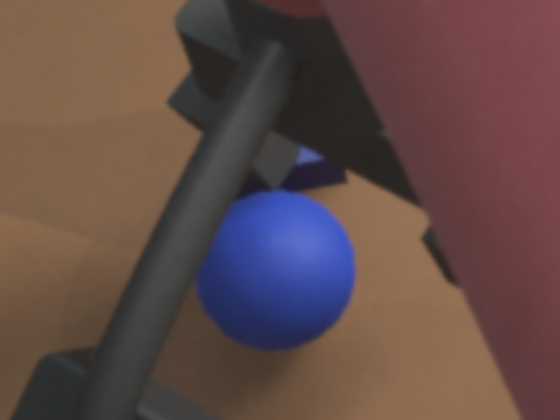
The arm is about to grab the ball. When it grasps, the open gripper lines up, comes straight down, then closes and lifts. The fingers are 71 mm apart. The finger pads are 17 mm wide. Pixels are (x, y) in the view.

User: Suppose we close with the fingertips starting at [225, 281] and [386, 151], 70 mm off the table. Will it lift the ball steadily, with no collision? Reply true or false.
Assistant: false
